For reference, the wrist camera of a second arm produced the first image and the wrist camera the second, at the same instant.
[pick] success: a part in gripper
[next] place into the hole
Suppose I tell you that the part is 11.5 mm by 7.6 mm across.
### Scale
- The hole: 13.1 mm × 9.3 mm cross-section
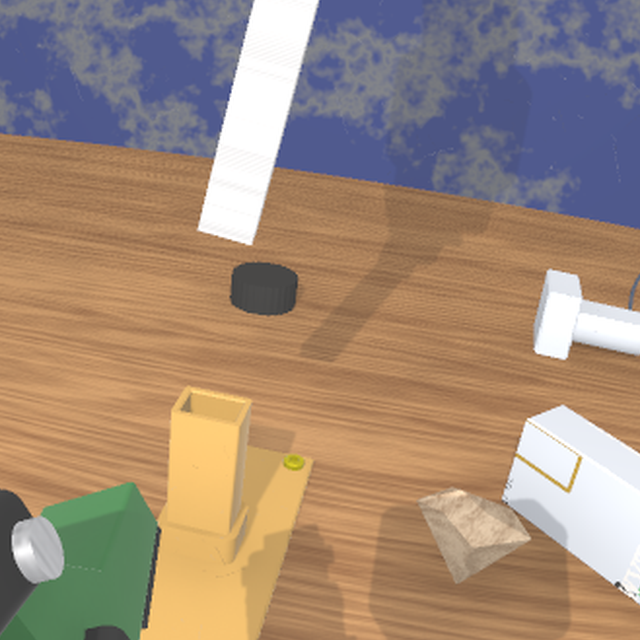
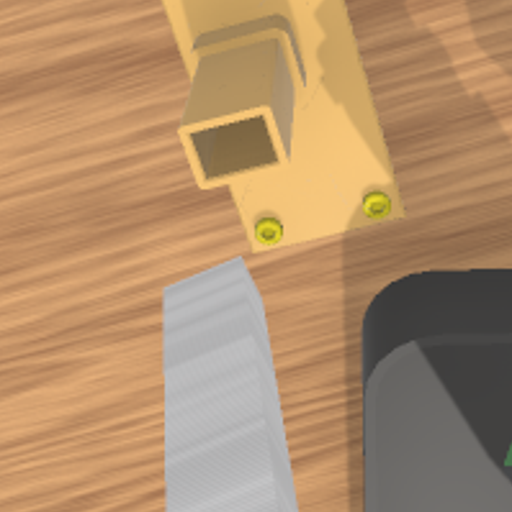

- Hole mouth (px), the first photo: (212, 405)
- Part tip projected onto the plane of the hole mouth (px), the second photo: (237, 153)
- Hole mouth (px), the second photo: (234, 148)
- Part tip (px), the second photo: (213, 293)
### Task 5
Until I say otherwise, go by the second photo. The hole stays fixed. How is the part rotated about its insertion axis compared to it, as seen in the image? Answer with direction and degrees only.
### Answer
counterclockwise 5 degrees
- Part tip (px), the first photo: (227, 231)
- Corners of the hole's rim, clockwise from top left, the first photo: (191, 390), (244, 401), (234, 421), (179, 409)
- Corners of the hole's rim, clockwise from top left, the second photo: (189, 134), (262, 116), (278, 162), (206, 180)
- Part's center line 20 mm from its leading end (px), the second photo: (220, 378)
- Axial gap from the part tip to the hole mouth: 43.6 mm
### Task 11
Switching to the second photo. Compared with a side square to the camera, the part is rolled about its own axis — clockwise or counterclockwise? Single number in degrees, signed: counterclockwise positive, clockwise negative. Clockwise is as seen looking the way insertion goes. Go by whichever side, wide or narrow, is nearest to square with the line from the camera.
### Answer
19
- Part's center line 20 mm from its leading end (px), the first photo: (250, 142)
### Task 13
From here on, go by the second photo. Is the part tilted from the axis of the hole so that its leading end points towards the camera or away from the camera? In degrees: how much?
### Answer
4° away
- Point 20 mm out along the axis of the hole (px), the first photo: (218, 329)
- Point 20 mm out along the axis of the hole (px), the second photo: (223, 204)
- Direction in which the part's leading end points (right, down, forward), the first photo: [-0.24, 0.87, 0.43]
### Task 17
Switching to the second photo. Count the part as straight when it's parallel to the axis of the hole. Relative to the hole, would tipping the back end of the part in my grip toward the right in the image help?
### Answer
No
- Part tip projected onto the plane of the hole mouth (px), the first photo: (212, 407)
